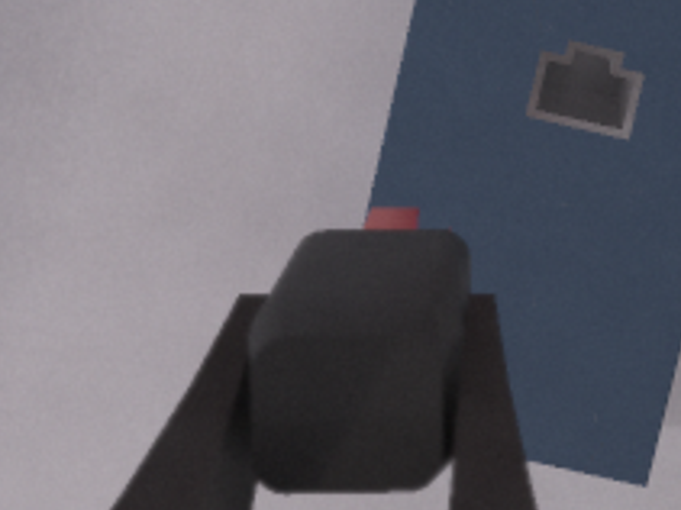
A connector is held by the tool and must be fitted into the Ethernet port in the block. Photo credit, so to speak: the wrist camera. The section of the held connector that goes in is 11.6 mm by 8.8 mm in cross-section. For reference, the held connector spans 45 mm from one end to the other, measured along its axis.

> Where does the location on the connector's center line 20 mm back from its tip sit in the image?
(377, 316)
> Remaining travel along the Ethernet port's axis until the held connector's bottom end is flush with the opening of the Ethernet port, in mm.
42 mm
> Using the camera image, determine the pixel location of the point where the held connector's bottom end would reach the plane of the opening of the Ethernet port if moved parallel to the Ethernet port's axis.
(431, 135)
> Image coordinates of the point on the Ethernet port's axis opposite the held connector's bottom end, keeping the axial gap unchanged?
(591, 209)
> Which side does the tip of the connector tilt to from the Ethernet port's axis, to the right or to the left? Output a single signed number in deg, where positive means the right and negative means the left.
-0.9
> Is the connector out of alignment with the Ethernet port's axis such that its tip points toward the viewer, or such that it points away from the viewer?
Away
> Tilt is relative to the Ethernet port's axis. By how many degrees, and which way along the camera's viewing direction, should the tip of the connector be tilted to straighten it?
8.0° toward the camera
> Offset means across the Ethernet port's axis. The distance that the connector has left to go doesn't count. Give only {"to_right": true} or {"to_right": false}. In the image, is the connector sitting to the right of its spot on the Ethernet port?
{"to_right": false}
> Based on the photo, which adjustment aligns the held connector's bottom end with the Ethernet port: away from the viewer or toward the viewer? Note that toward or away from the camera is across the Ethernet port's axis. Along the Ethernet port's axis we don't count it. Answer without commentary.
Toward
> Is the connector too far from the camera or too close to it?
Too far from the camera, by 8 mm.
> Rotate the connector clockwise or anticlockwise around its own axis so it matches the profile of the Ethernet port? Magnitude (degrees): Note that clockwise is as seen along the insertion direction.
13.2 deg clockwise
